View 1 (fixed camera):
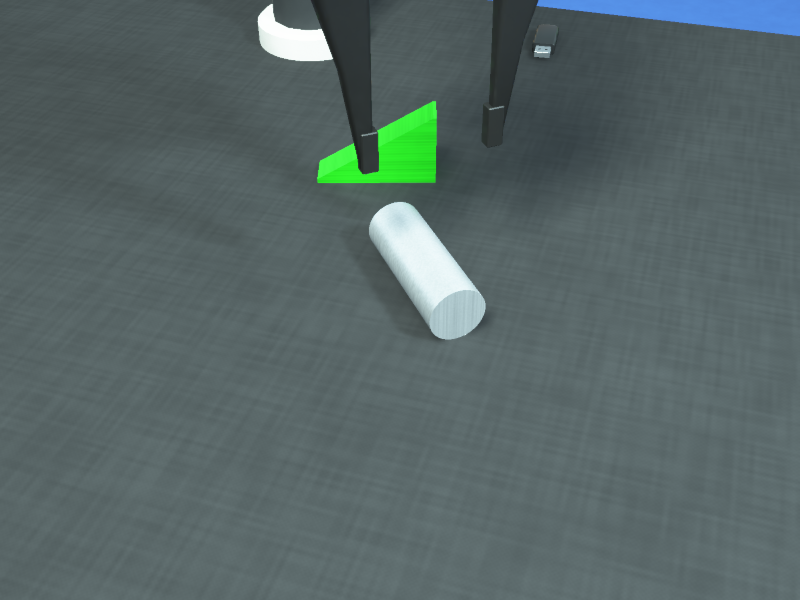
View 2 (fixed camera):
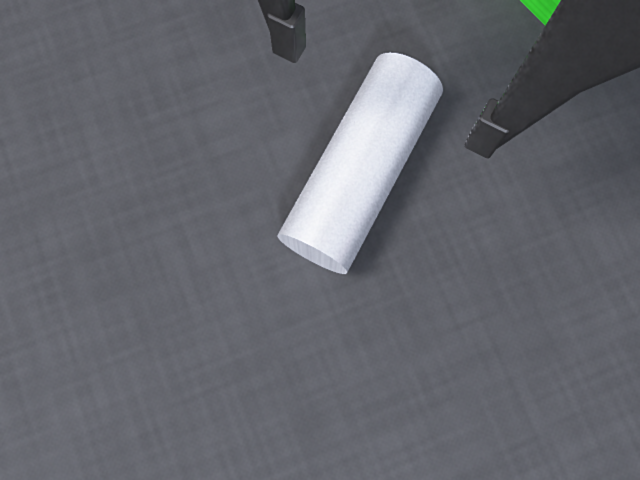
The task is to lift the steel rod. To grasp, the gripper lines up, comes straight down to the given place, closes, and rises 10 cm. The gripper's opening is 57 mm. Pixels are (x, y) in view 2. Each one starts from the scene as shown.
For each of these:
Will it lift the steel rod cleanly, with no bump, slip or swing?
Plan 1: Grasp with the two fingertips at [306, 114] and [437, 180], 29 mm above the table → No.
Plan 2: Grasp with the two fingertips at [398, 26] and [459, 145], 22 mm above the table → No.
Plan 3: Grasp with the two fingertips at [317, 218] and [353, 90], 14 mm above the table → No.
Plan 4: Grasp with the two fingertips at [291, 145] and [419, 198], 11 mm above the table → Yes.
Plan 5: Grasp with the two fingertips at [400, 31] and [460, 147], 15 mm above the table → No.
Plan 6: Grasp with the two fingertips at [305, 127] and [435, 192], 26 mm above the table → No.
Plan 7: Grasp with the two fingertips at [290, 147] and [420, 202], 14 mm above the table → Yes.
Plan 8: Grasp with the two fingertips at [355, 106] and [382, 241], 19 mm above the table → No.
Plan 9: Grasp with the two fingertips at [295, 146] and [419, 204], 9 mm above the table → Yes.
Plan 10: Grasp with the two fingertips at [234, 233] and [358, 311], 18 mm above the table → No.
